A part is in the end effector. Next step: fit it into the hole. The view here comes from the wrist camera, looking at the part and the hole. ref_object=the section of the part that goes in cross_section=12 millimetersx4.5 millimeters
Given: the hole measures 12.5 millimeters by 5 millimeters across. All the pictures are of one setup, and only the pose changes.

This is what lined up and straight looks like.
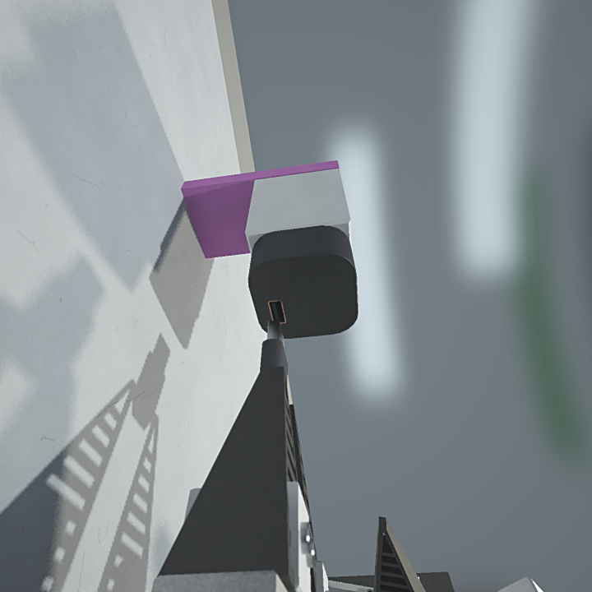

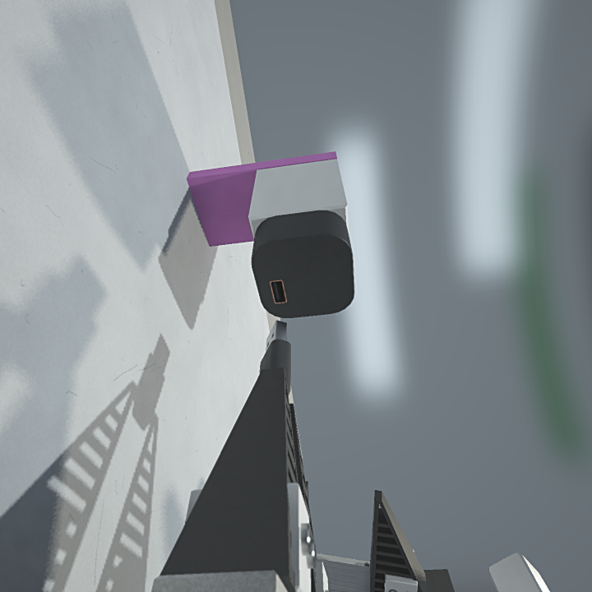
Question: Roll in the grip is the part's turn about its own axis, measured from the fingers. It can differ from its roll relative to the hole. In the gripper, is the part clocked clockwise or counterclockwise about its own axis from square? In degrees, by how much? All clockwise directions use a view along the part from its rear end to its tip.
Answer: clockwise, 30 deg
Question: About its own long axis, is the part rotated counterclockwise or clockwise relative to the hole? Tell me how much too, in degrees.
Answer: clockwise, 30 deg
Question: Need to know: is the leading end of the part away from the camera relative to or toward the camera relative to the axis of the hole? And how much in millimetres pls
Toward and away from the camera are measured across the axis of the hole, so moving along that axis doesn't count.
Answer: 0.0 mm
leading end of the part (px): [276, 330]

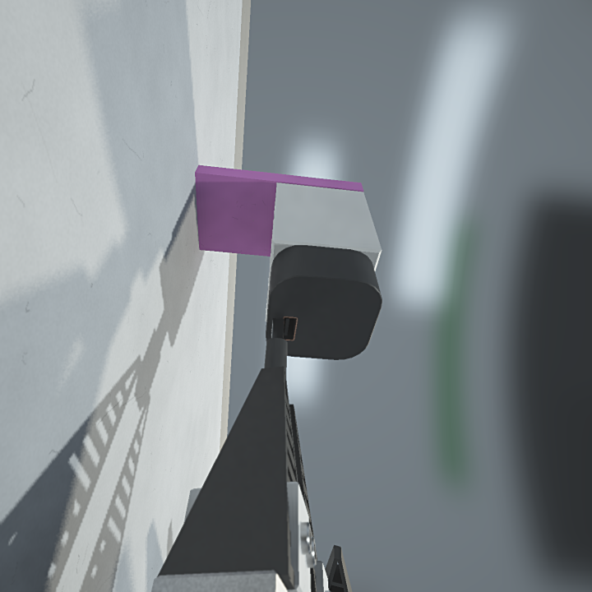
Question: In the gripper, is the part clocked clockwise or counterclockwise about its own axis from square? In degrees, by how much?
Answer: clockwise, 14 deg
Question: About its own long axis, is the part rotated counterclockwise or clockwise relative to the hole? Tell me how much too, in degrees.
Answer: 0 deg
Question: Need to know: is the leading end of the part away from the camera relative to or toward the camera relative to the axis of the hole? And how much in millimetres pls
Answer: toward, 0.4 mm
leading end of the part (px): [277, 328]

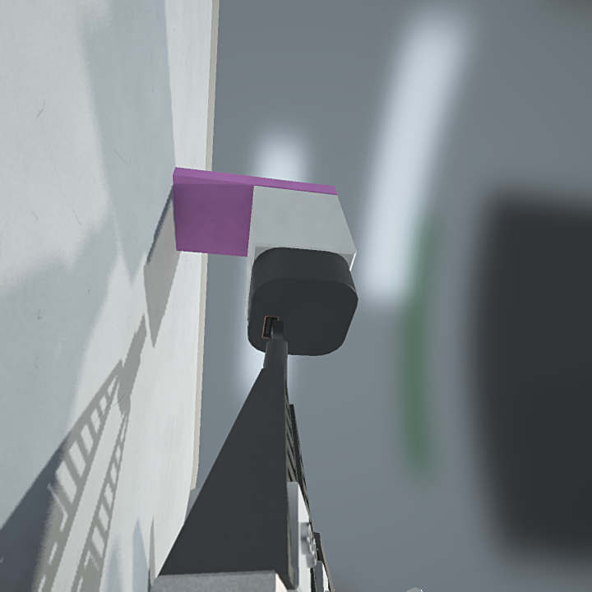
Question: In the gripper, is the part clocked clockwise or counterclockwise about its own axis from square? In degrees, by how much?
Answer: clockwise, 18 deg
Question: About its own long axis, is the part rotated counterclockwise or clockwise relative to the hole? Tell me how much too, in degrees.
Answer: clockwise, 1 deg
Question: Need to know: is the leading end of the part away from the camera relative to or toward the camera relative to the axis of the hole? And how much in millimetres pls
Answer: toward, 4.1 mm
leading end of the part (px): [276, 330]

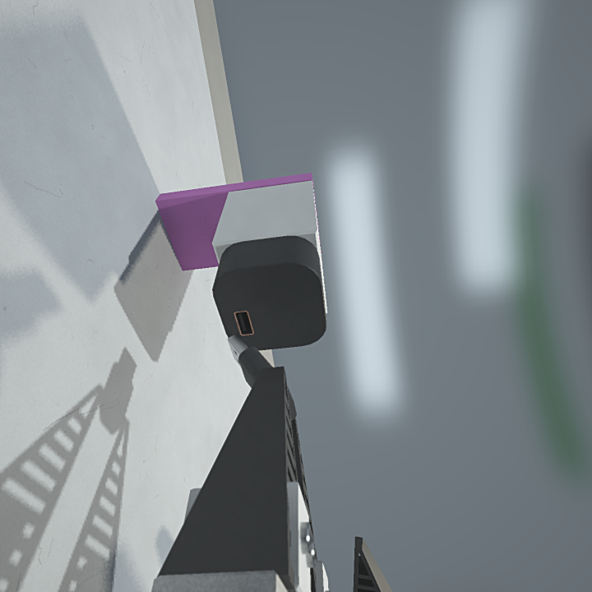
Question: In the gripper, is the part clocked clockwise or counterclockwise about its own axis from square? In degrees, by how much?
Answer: clockwise, 1 deg
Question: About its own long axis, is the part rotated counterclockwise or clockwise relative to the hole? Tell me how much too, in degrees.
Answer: 0 deg
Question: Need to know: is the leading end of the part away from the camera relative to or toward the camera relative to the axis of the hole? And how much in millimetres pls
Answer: away, 1.3 mm
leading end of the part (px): [235, 346]

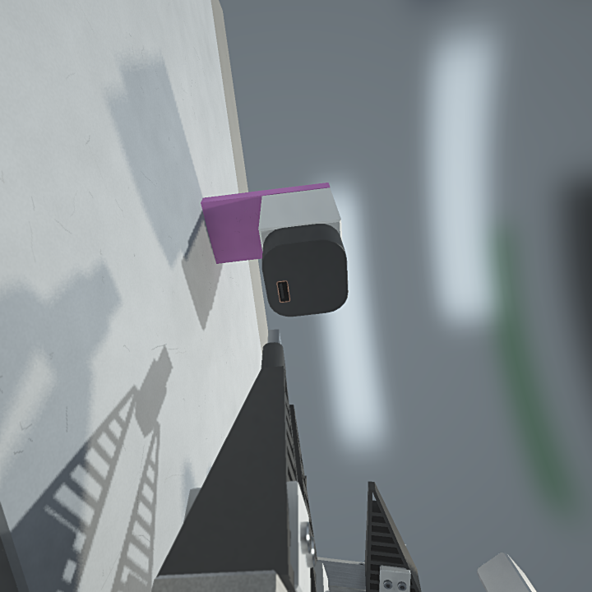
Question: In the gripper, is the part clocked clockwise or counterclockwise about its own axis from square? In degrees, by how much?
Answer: clockwise, 4 deg
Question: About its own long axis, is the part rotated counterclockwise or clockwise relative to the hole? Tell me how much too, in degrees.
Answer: clockwise, 2 deg
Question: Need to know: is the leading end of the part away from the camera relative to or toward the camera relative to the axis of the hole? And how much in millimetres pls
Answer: toward, 7.2 mm
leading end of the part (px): [275, 341]

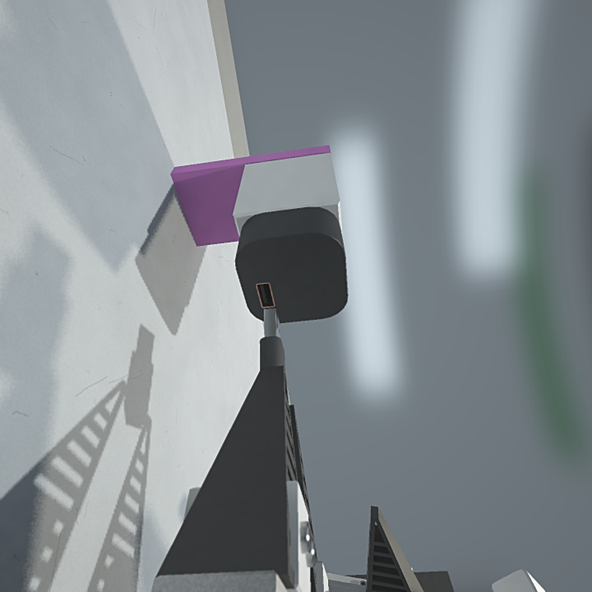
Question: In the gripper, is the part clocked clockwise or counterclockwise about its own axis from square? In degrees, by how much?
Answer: clockwise, 4 deg
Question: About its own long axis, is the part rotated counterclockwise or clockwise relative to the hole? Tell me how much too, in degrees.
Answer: clockwise, 4 deg
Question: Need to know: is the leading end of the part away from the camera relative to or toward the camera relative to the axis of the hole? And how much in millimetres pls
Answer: toward, 3.4 mm
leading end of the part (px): [271, 315]

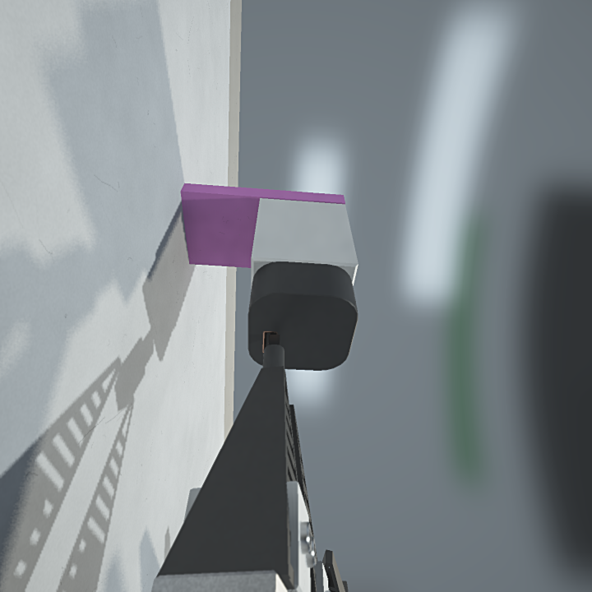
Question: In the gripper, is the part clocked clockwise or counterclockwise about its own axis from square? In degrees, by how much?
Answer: clockwise, 10 deg
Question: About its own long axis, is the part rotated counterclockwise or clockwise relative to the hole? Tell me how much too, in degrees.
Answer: counterclockwise, 3 deg
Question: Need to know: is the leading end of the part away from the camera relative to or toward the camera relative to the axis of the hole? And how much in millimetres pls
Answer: away, 0.5 mm
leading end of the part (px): [274, 346]
